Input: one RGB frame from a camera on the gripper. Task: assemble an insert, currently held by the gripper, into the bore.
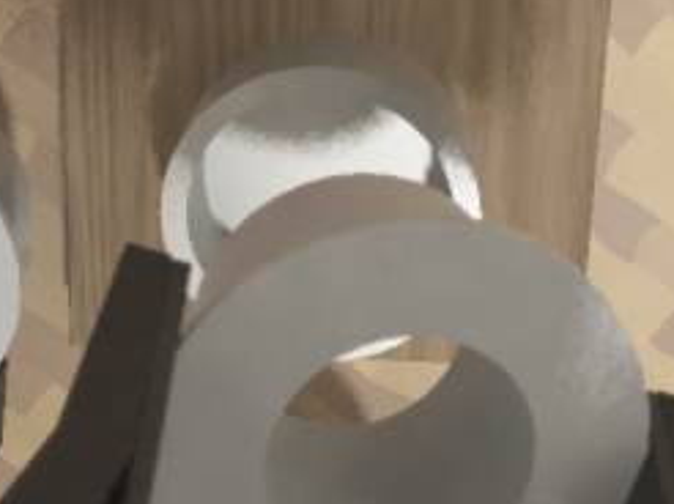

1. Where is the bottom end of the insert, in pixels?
[353, 323]
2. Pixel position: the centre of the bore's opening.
[320, 219]
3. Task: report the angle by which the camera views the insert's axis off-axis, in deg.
29.0°
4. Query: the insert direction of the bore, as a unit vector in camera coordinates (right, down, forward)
[0.00, -0.28, 0.96]
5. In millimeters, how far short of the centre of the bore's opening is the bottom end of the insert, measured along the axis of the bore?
33.6 mm
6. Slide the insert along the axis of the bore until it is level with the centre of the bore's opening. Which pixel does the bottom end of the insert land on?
[367, 204]
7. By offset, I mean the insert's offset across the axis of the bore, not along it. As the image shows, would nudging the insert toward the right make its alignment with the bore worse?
Yes
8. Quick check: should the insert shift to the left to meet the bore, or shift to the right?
It should shift to the left.
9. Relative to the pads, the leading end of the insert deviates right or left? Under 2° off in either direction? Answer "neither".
left
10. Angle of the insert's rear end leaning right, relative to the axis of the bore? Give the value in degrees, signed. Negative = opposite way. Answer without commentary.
+12.3
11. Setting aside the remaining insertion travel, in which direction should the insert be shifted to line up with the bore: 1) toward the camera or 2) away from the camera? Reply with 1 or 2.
2
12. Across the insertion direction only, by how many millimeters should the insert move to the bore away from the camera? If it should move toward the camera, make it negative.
+3.2 mm
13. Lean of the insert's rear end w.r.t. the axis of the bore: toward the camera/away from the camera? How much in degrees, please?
toward, 2.8°
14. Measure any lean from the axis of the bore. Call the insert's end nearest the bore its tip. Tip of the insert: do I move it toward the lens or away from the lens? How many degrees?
Toward the lens, 2.8°
